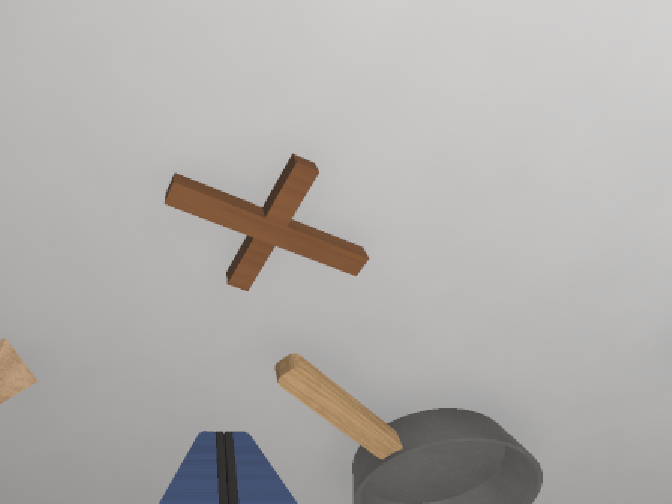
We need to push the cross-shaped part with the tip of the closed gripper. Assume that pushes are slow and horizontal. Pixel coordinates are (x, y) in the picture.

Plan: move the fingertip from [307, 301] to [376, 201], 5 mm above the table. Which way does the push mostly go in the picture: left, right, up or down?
up

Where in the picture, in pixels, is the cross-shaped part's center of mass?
[269, 226]

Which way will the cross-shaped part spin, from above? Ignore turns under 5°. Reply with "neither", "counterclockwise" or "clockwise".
counterclockwise
